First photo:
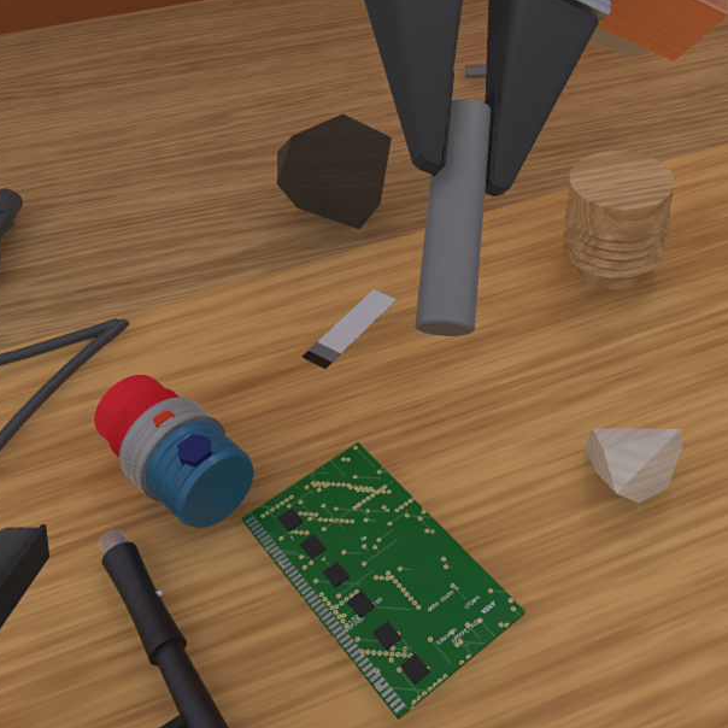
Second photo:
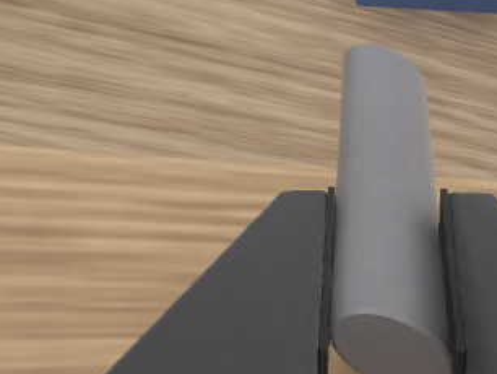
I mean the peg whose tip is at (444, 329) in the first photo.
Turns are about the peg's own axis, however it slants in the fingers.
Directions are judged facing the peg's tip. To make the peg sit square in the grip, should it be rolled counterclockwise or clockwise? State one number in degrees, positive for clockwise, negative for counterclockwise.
32
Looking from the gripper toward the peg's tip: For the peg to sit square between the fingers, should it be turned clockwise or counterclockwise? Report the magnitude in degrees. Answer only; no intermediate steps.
Counterclockwise, 32 degrees
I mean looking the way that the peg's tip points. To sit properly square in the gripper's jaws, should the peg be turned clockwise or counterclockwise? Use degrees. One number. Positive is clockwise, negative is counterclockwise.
-32
